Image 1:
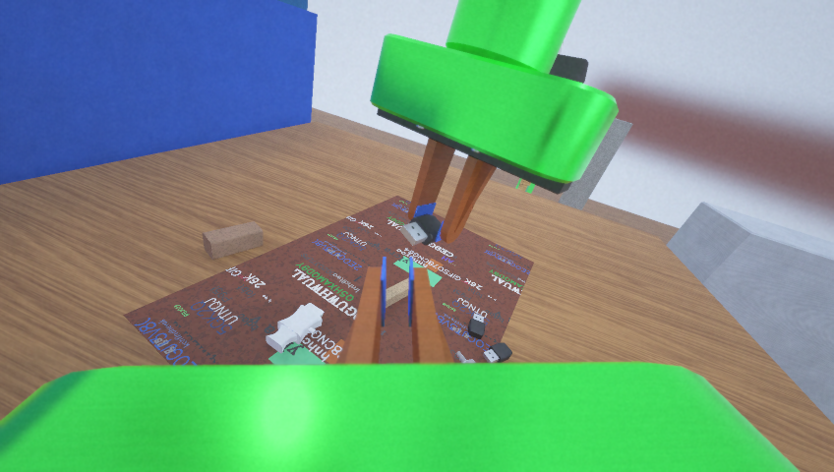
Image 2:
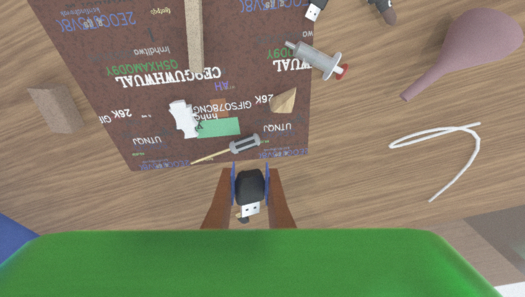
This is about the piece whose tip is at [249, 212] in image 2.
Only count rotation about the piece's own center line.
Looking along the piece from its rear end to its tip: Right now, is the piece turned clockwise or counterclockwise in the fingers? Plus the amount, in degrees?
19.4 degrees counterclockwise
